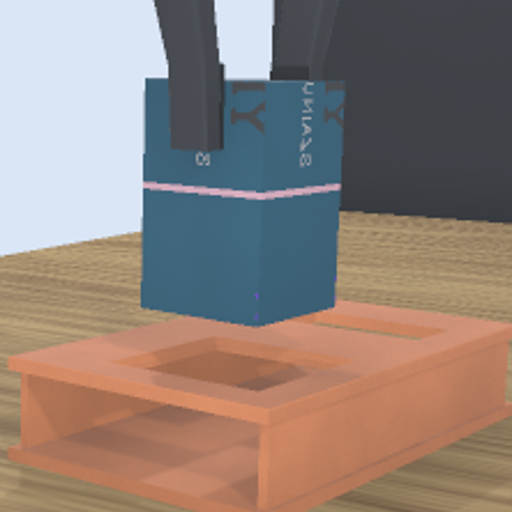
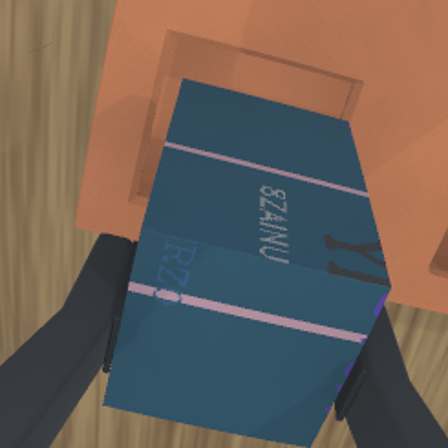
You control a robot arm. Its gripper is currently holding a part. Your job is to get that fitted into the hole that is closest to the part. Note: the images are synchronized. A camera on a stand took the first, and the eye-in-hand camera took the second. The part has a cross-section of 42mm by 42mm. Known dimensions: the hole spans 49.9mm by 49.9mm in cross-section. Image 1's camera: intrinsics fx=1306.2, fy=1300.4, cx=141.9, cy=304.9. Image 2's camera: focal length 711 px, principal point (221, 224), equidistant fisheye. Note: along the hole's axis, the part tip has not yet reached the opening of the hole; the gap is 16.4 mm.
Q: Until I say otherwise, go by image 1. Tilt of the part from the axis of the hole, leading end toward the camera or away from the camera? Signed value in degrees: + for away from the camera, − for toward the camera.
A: 0
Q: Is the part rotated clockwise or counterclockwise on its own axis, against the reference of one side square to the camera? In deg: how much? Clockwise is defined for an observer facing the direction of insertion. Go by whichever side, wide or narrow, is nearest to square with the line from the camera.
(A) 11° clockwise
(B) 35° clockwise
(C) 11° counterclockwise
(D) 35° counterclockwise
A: B
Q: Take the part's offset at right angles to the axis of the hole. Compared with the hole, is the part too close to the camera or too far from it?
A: Too far
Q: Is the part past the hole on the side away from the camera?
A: Yes
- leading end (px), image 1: (238, 307)
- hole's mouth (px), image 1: (234, 361)
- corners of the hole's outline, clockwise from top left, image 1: (118, 362), (216, 337), (348, 360), (256, 389)
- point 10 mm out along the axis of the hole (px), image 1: (235, 328)
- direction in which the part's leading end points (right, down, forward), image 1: [-0.02, 0.98, 0.19]
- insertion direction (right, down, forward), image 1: [-0.01, 0.98, 0.18]
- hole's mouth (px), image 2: (240, 144)
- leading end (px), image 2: (244, 172)
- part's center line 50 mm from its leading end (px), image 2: (239, 291)
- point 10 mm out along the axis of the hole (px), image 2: (239, 160)
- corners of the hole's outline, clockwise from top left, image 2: (172, 38), (355, 86), (299, 238), (135, 198)
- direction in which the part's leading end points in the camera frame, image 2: [0.05, -0.53, 0.85]
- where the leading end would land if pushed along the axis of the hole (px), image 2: (245, 145)
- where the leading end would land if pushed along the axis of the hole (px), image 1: (237, 360)
